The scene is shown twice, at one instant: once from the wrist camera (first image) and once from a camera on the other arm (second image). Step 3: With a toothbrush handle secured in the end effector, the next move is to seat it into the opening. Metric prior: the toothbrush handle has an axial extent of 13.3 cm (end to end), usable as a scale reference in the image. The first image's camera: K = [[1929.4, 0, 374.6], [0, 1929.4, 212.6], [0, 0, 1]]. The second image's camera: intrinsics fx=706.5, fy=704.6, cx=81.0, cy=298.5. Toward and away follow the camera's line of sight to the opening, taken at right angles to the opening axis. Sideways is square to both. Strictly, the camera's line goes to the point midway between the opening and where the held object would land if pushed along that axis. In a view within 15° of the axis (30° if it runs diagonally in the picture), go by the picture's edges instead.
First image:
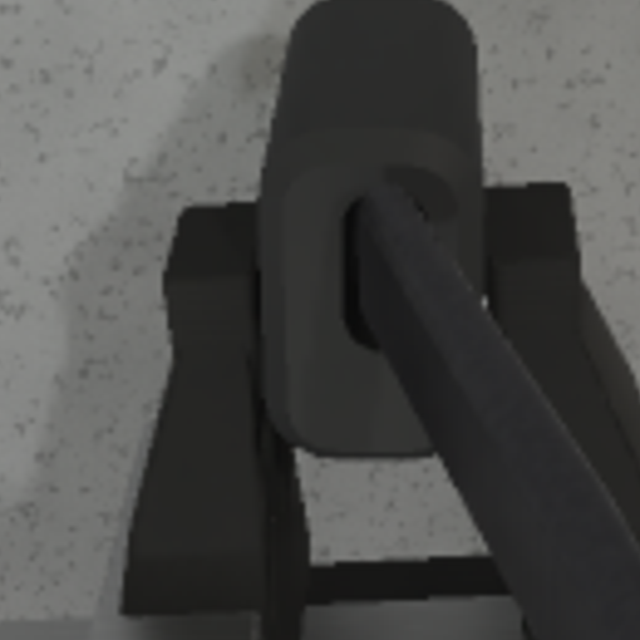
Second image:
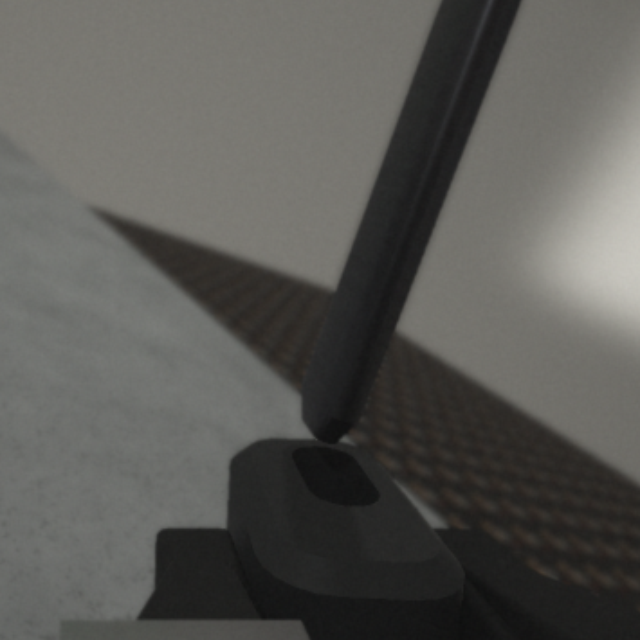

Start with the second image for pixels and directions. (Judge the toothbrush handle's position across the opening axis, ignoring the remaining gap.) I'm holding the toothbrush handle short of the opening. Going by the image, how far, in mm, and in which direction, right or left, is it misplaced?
2 mm, left

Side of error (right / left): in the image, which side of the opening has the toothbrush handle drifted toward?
Left

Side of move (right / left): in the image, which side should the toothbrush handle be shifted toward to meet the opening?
Right

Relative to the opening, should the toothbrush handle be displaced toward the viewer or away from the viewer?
Toward the viewer

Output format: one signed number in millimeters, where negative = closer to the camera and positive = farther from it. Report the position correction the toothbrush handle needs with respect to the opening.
-5

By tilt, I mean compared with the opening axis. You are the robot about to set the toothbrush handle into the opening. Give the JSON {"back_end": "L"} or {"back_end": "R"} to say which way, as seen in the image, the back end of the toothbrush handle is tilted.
{"back_end": "R"}

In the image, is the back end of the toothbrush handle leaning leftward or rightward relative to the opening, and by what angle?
Rightward, 15°

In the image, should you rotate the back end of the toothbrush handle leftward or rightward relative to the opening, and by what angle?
Leftward, 15°
